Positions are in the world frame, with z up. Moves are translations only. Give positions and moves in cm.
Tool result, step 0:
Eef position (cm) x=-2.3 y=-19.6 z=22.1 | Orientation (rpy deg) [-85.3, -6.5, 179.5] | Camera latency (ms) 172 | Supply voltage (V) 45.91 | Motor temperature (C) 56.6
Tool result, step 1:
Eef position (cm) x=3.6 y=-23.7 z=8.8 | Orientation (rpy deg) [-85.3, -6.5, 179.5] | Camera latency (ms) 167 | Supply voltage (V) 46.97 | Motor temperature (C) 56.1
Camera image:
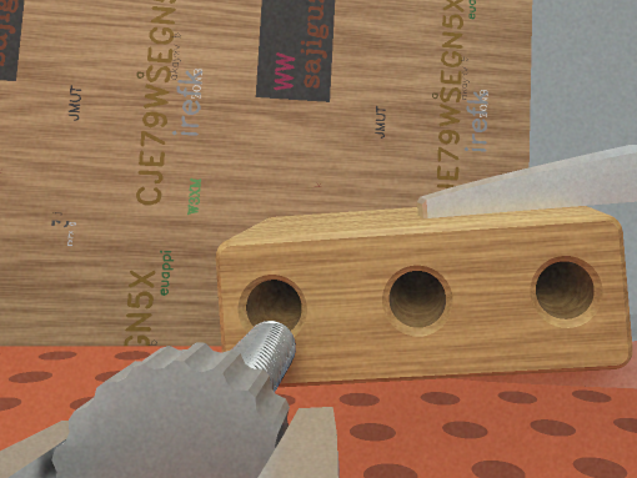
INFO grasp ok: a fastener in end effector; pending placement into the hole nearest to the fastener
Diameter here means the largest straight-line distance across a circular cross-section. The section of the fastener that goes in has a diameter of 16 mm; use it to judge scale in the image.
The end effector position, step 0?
x=-2.3 y=-19.6 z=22.1
